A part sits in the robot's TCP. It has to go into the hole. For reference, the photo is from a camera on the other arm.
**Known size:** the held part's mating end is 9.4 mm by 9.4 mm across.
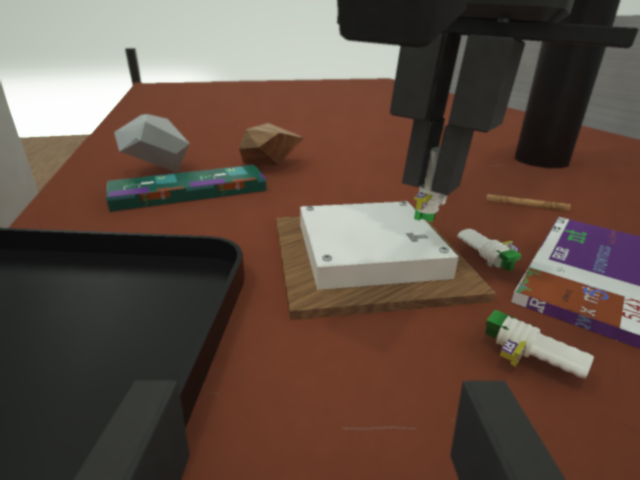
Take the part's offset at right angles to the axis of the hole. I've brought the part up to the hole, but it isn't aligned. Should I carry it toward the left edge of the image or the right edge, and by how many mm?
The left edge, 2.4 mm

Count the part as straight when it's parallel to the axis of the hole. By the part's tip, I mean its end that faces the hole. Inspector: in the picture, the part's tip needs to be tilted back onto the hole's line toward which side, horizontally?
Right

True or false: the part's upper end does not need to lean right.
true

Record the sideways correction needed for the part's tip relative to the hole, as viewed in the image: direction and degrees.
Right, 2°

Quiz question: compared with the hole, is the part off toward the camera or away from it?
Away from it

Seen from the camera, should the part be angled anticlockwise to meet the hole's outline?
Yes

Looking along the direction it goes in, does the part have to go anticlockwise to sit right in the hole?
Yes

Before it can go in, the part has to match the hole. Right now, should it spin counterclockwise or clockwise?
counterclockwise
